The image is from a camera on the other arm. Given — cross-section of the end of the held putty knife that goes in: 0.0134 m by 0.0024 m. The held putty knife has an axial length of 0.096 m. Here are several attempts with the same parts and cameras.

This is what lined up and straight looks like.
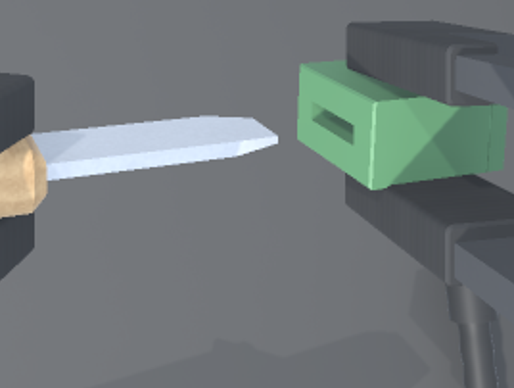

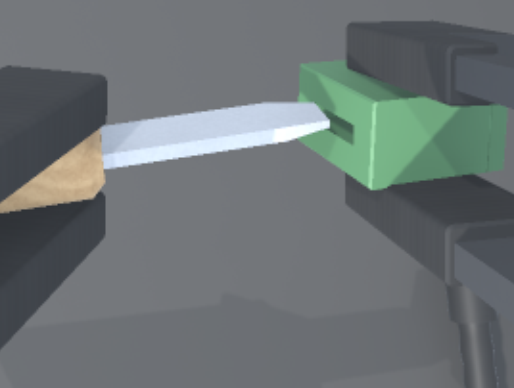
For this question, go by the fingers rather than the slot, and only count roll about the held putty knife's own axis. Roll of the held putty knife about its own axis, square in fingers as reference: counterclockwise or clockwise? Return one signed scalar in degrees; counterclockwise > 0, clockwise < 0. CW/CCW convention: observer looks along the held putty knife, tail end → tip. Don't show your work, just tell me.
-1
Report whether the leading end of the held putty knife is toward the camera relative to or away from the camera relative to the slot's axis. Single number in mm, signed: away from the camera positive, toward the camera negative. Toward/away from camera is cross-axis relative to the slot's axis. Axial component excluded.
0.8
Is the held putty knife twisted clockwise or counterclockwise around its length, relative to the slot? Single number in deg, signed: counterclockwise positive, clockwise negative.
0
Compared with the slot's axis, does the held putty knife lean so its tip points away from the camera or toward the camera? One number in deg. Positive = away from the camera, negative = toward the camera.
-15
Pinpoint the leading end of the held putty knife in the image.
(321, 114)

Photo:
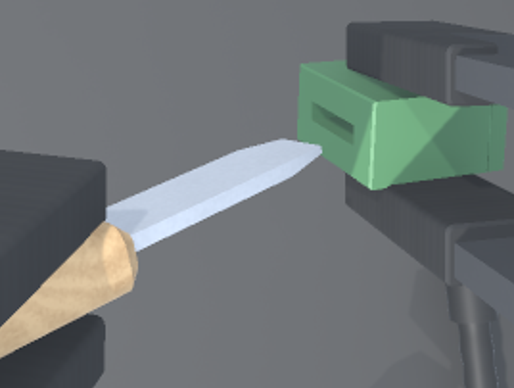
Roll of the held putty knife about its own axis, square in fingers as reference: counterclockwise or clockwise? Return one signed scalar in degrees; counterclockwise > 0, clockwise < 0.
10
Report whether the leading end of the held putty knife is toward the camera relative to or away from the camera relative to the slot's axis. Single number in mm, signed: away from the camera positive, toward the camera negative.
-2.4
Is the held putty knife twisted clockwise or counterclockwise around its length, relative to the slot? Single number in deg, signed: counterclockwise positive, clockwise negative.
9
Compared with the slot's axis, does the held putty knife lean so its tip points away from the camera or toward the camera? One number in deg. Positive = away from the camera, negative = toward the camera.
10
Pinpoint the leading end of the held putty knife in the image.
(301, 145)
